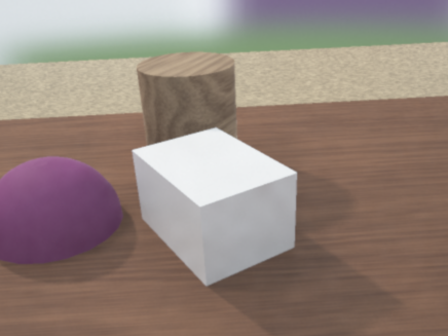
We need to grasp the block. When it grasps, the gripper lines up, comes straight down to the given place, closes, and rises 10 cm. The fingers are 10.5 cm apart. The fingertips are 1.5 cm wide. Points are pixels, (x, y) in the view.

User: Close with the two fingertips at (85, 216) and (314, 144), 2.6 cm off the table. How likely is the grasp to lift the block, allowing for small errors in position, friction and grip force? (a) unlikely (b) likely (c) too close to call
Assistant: b
